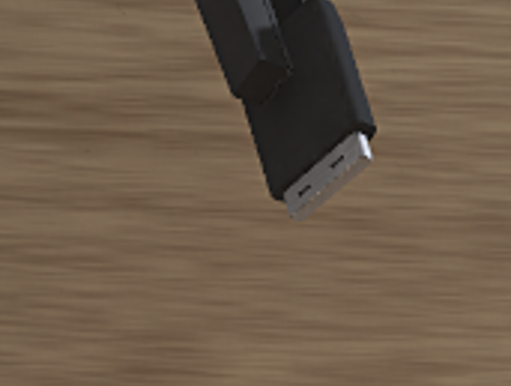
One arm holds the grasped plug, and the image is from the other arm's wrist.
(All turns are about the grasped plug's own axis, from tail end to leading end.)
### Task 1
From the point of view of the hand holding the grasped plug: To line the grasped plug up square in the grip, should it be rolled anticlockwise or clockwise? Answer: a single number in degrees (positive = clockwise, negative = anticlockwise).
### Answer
5
